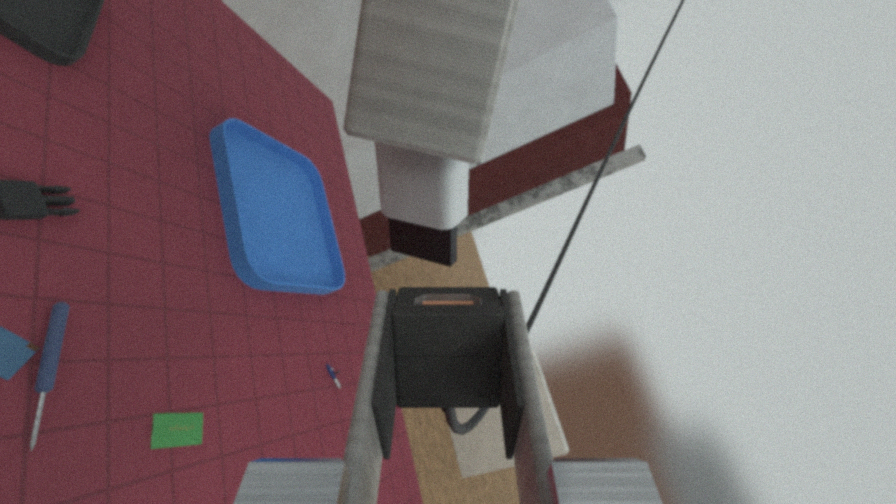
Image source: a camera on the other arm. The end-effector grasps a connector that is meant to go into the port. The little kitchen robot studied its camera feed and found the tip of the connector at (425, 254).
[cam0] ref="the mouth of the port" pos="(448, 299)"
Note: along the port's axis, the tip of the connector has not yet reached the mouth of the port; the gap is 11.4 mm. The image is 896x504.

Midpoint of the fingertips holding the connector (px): (417, 149)
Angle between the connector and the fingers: 20°
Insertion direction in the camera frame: [0.00, 0.94, 0.34]
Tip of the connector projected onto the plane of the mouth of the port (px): (426, 304)
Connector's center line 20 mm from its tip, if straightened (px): (423, 155)
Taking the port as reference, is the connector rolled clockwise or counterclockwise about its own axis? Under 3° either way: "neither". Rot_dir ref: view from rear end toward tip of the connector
Clockwise
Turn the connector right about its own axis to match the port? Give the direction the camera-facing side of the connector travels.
Yes
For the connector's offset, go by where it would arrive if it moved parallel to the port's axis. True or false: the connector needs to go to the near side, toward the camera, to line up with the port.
False
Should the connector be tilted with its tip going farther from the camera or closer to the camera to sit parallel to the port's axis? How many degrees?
Closer, 11°
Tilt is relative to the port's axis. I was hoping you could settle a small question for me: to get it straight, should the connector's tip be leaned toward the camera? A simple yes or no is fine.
Yes
